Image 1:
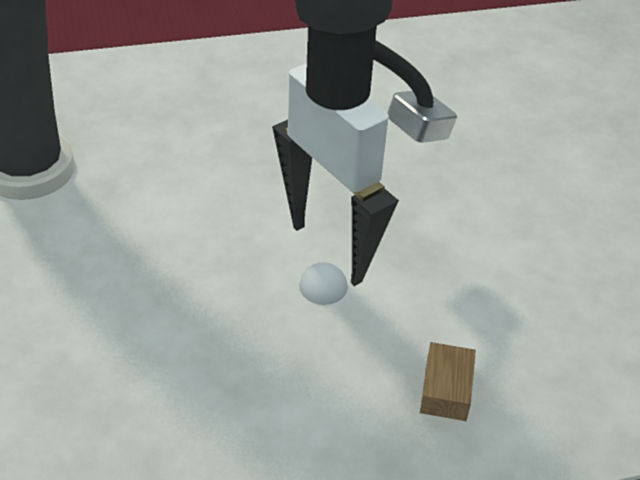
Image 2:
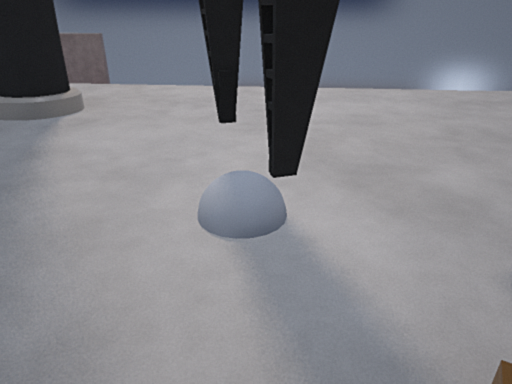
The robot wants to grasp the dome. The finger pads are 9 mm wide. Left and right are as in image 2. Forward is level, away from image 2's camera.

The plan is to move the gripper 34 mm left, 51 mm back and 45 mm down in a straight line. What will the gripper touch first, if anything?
The table
